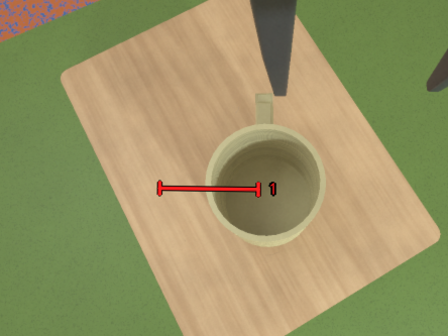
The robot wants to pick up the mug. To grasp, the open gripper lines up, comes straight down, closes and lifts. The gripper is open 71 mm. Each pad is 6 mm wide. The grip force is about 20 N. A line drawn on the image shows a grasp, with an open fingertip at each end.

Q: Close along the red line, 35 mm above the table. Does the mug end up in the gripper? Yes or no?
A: Yes
